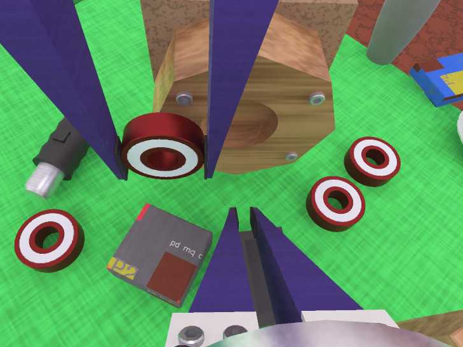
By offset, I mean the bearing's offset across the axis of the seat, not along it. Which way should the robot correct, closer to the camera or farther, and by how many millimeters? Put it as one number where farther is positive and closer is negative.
+2.5 mm
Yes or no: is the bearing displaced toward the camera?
Yes
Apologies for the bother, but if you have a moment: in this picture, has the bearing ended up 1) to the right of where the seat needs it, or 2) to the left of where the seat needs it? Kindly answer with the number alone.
2
